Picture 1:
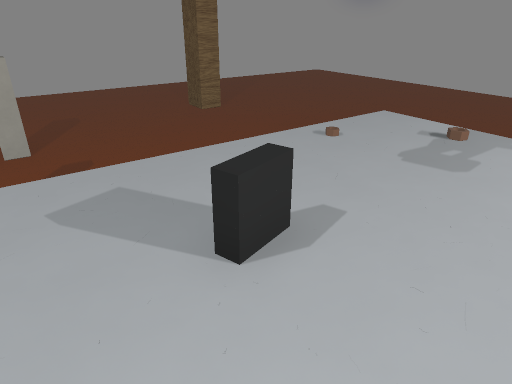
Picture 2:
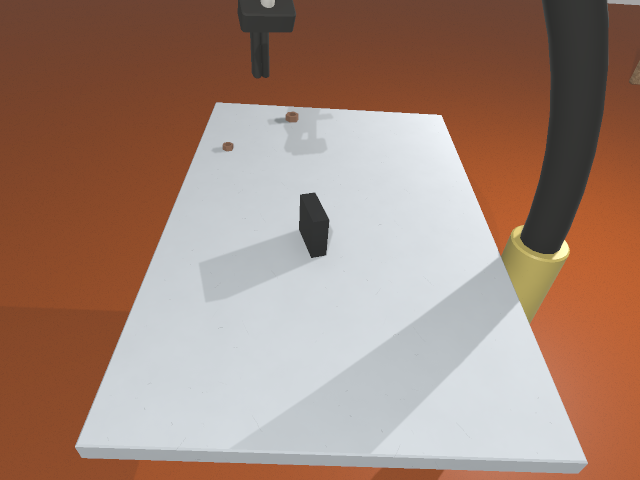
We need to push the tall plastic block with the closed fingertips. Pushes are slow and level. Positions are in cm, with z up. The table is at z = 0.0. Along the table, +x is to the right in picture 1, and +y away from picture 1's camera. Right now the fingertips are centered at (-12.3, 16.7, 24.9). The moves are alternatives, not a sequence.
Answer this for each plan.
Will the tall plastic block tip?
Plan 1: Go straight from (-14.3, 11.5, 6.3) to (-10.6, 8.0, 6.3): Yes.
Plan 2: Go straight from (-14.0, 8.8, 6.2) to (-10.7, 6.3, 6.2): Yes.
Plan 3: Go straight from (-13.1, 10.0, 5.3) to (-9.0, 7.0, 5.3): Yes.
